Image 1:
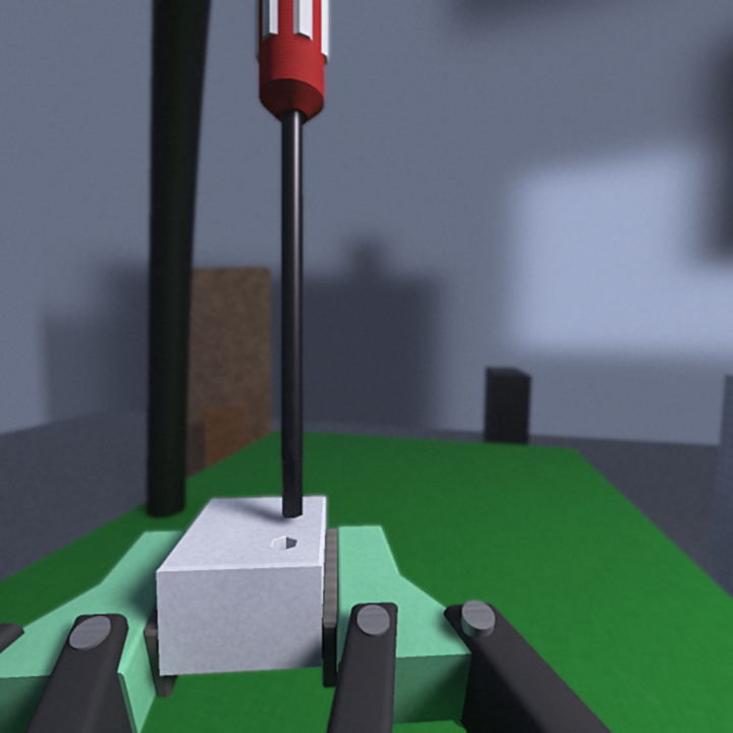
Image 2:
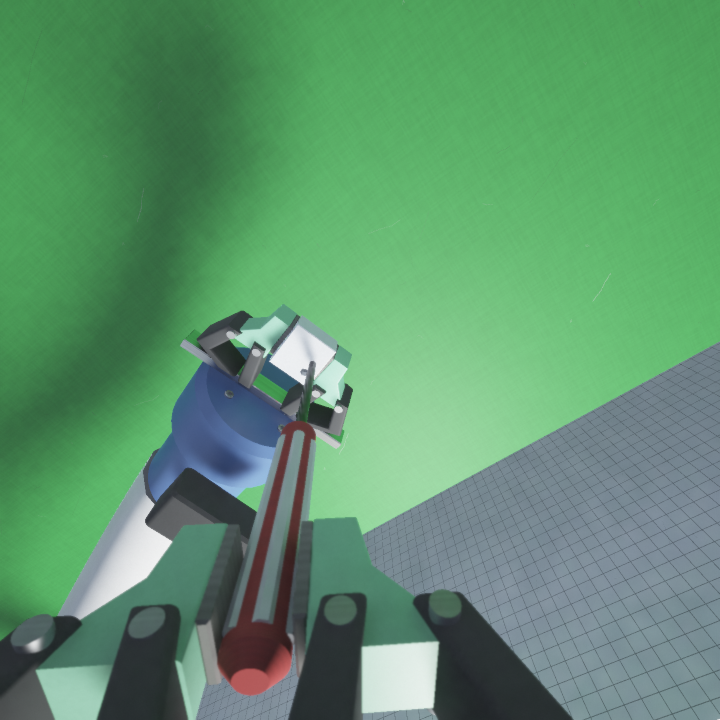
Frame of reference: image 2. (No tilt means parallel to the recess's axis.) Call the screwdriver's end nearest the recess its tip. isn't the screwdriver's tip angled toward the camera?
no

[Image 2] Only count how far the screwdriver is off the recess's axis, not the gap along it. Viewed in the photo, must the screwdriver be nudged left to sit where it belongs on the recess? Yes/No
Yes

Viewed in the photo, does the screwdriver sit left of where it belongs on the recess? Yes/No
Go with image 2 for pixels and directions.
No

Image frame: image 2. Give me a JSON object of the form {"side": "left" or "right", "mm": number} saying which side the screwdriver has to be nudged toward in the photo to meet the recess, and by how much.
{"side": "left", "mm": 3}

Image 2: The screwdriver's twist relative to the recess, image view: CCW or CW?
CCW

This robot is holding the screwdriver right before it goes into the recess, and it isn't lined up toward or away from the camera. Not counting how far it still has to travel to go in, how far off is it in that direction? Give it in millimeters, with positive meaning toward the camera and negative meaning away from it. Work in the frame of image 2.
+6 mm
